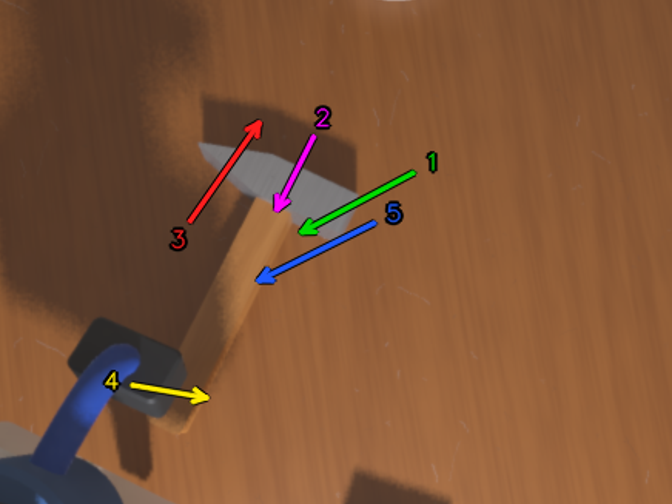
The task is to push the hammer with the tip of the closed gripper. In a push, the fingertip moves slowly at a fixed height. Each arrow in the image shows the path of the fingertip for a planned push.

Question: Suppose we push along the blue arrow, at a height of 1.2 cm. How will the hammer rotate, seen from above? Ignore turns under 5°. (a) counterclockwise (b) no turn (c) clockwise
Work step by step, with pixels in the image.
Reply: The push goes from (374, 223) to (259, 280).
In the image, it goes mostly left.
The center of mass is at (282, 203).
The push's line passes below the center of mass.
Pushing left, below the center of mass, turns it clockwise.
Answer: c
